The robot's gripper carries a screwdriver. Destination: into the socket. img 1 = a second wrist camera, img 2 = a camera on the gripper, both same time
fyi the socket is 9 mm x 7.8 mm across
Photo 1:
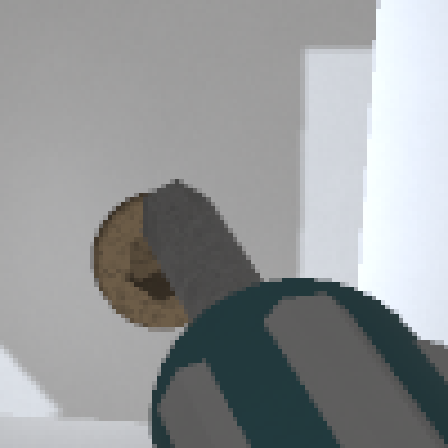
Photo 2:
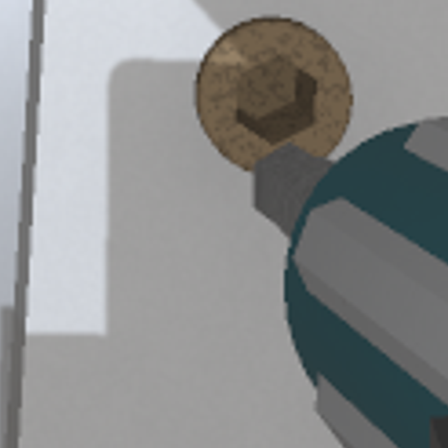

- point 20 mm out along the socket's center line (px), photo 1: (212, 311)

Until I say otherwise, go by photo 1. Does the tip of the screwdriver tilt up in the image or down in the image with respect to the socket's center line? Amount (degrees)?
7 degrees up

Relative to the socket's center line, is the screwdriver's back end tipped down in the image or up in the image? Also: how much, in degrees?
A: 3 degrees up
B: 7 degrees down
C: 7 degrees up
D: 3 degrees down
B

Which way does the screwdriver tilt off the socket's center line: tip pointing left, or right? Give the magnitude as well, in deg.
3 degrees right

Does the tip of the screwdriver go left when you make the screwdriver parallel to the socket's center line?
yes
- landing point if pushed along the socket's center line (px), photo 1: (162, 202)
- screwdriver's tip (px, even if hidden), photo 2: (289, 185)
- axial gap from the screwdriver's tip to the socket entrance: 5.3 mm
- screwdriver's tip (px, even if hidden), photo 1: (174, 213)

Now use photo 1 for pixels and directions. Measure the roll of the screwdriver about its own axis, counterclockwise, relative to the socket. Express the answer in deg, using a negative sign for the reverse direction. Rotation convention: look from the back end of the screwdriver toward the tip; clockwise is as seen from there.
+3

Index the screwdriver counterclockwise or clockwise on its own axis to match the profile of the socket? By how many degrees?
3 degrees clockwise
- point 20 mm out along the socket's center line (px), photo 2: (317, 155)
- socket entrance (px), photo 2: (276, 100)
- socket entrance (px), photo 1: (163, 263)

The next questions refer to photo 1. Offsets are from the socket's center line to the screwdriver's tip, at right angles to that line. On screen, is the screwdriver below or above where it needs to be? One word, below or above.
above
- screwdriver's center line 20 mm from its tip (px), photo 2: (343, 221)
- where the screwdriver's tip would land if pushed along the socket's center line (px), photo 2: (278, 169)

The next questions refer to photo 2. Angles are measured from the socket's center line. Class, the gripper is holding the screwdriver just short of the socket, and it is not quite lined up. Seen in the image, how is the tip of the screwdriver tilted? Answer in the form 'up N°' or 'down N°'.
down 7°

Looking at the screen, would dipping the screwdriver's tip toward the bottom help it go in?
No

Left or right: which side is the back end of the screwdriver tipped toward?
Right

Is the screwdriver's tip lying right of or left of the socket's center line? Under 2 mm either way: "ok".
ok
